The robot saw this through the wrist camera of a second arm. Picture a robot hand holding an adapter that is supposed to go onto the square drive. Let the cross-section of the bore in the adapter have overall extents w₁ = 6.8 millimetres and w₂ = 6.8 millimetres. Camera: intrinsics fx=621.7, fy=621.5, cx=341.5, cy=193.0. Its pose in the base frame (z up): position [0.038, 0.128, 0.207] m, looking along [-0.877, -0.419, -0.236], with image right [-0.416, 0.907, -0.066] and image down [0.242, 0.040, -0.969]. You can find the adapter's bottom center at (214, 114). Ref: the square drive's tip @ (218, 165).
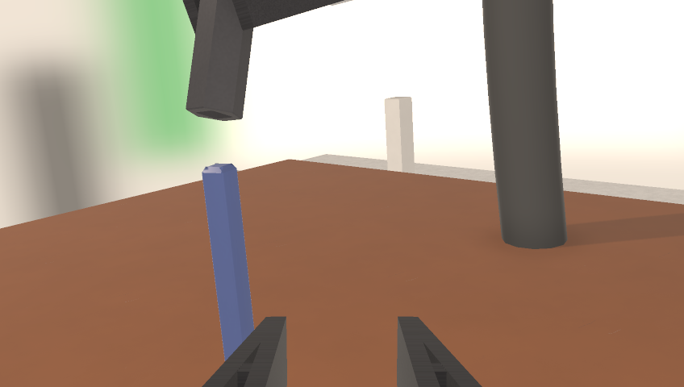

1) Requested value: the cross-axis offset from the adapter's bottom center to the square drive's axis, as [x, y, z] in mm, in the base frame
[2.6, 1.5, 0.0]
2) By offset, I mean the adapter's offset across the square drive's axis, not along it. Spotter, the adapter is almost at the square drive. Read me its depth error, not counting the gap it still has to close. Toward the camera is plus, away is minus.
-3 mm
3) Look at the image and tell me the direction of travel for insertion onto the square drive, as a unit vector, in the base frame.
[0.00, 0.00, -1.00]
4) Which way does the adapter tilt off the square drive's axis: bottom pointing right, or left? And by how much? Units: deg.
left, 13°
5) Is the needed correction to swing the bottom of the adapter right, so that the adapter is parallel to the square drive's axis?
yes
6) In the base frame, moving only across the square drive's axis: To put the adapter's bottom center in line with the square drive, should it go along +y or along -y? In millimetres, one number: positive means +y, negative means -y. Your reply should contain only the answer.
2
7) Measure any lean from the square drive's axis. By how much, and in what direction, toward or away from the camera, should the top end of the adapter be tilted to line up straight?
17° toward the camera
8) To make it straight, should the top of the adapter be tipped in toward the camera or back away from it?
It should be tipped 17 degrees in toward the camera.
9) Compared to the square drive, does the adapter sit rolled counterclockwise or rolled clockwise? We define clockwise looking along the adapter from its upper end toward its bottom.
clockwise
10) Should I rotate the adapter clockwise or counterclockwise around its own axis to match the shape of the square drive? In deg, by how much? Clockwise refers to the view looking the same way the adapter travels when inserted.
counterclockwise, 16°
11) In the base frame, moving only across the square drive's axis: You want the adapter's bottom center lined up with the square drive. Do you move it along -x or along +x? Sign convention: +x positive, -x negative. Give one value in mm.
3
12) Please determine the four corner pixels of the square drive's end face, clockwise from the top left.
(203, 167), (216, 162), (233, 163), (221, 167)
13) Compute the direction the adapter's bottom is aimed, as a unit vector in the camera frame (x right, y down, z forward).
[-0.10, 0.99, -0.10]
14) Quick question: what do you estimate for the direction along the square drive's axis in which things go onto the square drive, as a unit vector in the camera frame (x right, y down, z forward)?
[0.07, 0.97, 0.24]
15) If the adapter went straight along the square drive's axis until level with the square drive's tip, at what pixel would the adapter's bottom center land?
(219, 162)
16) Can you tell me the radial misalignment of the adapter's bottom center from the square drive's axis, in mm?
3 mm
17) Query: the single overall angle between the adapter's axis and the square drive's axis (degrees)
22°
